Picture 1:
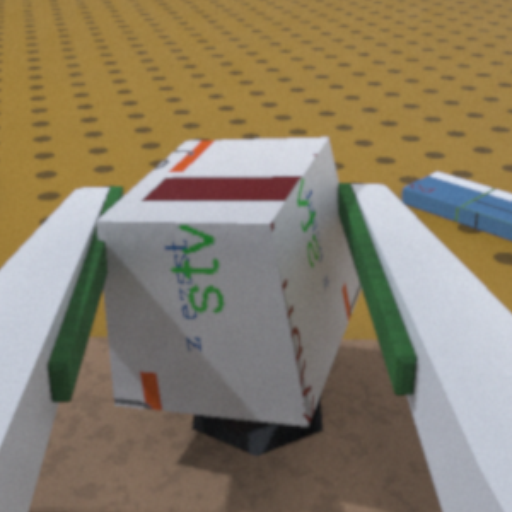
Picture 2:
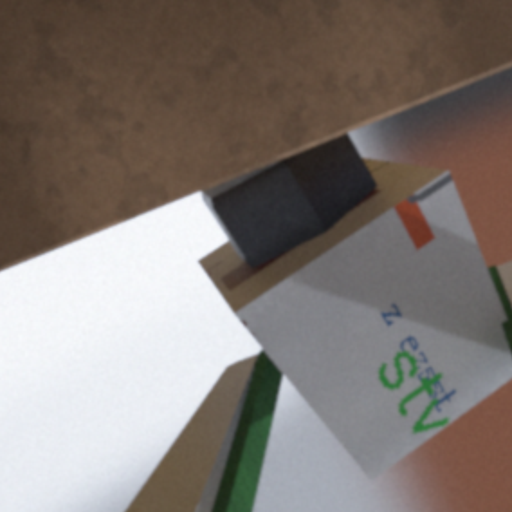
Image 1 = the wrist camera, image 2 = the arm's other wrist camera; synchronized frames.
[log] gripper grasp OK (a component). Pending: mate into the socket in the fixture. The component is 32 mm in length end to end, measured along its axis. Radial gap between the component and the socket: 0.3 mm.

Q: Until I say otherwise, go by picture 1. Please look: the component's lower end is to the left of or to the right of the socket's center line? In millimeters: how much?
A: 0.1 mm left
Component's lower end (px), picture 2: x=265, y=156

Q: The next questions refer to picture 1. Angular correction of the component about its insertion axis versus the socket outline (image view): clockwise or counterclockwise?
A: counterclockwise

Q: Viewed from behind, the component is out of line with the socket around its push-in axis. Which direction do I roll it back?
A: Counterclockwise
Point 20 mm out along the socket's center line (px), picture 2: x=329, y=301
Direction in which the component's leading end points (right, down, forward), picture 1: [0.14, 0.92, 0.37]
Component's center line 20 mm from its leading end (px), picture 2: x=358, y=307
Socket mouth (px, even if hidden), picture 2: x=256, y=137
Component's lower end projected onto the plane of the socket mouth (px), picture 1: x=257, y=404
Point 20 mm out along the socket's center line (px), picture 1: x=258, y=278
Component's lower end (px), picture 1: x=257, y=391

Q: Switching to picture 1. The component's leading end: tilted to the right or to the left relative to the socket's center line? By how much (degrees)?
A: 8 degrees right

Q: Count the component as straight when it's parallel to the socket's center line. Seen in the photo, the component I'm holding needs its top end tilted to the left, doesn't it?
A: No

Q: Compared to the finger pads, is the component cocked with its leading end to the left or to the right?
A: Right
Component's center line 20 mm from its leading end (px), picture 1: x=236, y=263
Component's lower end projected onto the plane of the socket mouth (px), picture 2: x=257, y=137
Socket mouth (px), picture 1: x=258, y=405
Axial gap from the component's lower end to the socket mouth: 2.2 mm
